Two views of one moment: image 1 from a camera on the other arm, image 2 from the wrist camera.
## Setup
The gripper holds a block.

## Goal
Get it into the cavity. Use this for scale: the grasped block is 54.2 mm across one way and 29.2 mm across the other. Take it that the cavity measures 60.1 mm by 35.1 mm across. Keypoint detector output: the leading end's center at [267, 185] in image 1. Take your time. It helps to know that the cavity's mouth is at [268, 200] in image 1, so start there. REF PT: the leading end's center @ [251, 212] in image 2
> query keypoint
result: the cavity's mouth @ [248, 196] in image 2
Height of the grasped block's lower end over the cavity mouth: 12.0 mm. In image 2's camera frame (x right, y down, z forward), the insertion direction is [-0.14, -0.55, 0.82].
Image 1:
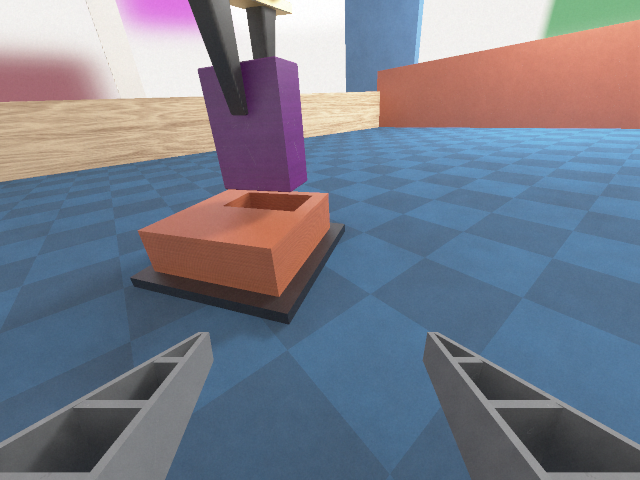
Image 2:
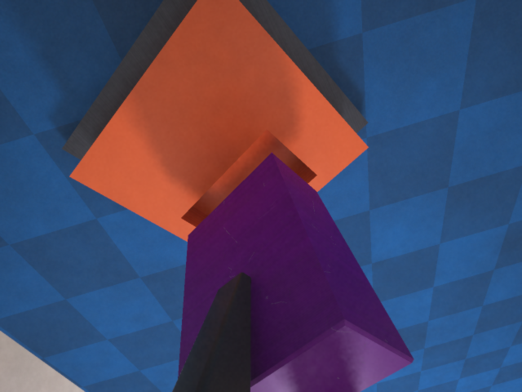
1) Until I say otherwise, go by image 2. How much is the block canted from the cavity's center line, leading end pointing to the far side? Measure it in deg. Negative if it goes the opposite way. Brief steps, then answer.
If it were straight, the block would be seen about 37° from end-on
It's seen about 37° from end-on
Its back end leans 37 - 37 = 0°
=> 0
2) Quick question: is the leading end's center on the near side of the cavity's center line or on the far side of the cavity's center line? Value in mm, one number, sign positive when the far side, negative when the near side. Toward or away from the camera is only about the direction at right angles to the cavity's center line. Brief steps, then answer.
Image 2: leading end at [251, 212], cavity at [248, 196]
Image 1: leading end at [267, 185], cavity at [268, 200]
Let g be the gap along the axis, d the offset away from image 2's camera, and s the offset to the right in image 2
s ≈ -0.3 mm
In image 2 it looks 7.3 mm out along the axis: 0.56 g + 0.83 d = 7.3
In image 1 it looks 11.5 mm out along the axis: 0.95 g + 0.11 d + 0.28 s = 11.5
Solving: g = 12.1 mm, d = 0.6 mm
=> 0.6
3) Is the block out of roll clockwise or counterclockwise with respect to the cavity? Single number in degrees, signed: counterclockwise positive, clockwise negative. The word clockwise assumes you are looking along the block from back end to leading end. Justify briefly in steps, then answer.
Across its leading end, its midline runs from [213, 247] to [293, 173]
Matched to the cavity, that would run from [213, 247] to [293, 173]
So it's rolled about 0°
=> 0
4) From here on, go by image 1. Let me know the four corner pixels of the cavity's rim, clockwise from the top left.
[222, 206], [248, 192], [312, 195], [294, 211]
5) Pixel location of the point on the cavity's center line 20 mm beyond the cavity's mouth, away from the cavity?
[264, 174]
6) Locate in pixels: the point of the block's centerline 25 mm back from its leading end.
[261, 150]
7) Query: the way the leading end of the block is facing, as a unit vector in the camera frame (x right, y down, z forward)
[0.07, 0.90, 0.44]
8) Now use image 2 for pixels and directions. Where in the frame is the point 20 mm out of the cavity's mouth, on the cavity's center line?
[254, 222]
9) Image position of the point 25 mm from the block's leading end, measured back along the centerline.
[259, 251]
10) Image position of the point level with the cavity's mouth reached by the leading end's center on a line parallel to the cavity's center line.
[248, 197]
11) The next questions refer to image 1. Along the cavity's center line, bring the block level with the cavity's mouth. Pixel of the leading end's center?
[269, 200]
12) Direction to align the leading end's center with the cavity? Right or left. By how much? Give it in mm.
0.6 mm left
